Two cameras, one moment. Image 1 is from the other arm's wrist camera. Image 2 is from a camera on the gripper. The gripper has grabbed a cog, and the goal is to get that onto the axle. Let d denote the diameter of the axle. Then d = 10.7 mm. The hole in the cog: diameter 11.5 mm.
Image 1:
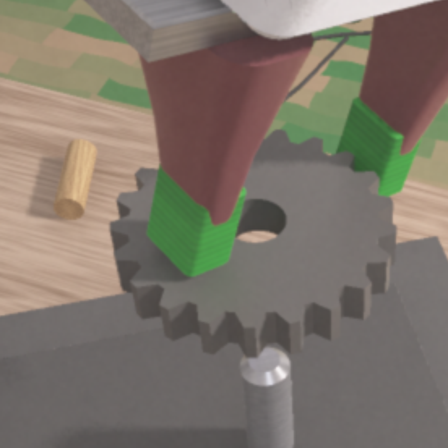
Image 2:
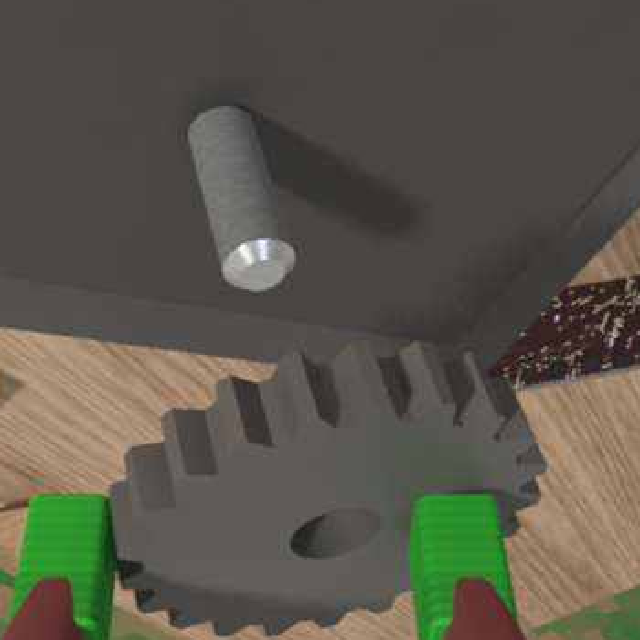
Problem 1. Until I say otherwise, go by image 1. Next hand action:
It's lined up and straight, so slide it straight on.
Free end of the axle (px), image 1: (264, 360)
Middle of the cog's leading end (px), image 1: (257, 252)
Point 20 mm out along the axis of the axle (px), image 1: (259, 297)
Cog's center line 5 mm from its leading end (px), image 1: (256, 233)
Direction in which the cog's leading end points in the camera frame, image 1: [-0.08, 0.62, 0.78]
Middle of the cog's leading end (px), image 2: (318, 472)
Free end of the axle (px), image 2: (262, 275)
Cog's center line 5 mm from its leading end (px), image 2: (328, 508)
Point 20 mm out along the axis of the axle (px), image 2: (295, 389)
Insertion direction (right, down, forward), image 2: [-0.22, -0.72, 0.65]
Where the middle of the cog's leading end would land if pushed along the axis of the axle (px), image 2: (261, 273)
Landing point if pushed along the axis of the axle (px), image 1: (266, 360)

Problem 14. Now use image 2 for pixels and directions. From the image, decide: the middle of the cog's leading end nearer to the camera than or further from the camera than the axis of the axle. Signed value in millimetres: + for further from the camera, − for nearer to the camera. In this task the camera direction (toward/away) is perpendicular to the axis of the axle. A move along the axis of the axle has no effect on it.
-0.3

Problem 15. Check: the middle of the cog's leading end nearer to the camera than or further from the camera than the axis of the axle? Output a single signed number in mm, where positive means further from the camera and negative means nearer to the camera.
-0.3
